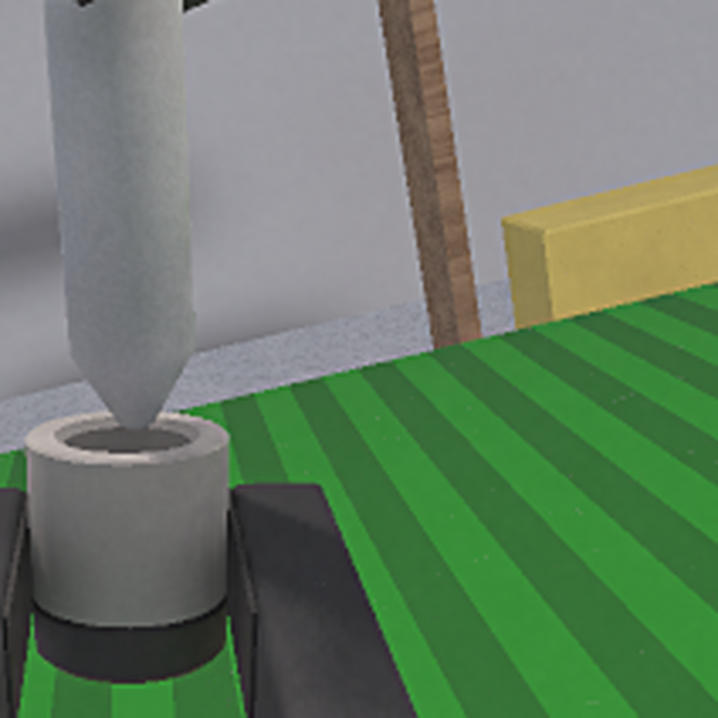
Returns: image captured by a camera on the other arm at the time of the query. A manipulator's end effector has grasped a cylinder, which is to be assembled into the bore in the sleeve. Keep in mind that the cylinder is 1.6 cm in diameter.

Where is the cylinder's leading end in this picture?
(136, 422)

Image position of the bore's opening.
(127, 433)

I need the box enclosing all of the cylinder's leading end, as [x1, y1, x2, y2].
[119, 417, 154, 428]

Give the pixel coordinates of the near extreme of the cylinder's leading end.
(136, 428)

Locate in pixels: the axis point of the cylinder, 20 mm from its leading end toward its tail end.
(127, 267)

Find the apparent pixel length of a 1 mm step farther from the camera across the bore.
2.0

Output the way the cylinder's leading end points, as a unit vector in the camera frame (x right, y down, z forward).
[0.05, 0.92, 0.38]

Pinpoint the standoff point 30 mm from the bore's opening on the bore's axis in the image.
(123, 187)

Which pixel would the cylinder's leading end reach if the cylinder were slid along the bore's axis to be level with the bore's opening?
(136, 425)

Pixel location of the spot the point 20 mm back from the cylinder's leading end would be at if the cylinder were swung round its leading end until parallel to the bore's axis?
(134, 266)

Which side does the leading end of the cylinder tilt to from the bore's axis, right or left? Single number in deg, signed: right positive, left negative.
2.4

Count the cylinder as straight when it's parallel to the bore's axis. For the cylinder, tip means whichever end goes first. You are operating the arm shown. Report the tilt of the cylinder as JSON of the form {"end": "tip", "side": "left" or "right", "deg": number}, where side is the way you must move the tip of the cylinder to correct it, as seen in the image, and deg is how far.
{"end": "tip", "side": "left", "deg": 2.4}

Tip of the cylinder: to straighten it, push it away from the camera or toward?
Toward

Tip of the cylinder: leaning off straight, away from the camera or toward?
Away
